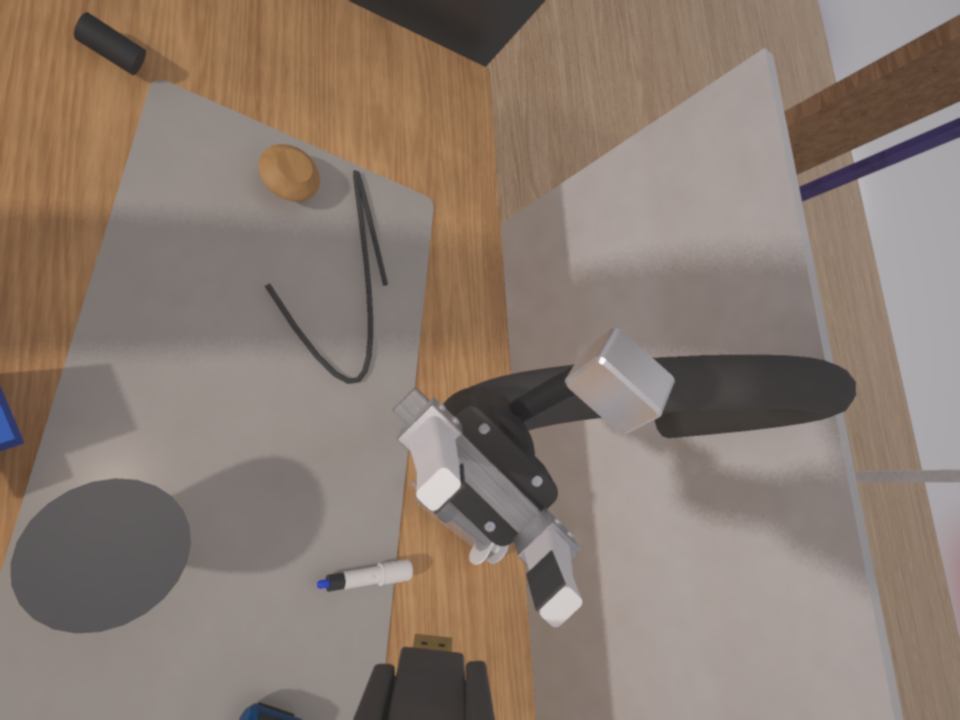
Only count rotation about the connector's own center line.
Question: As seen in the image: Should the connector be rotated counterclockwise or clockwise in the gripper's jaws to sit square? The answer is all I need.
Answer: counterclockwise
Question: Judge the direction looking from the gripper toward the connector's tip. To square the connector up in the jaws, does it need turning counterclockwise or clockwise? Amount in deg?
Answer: 9° counterclockwise
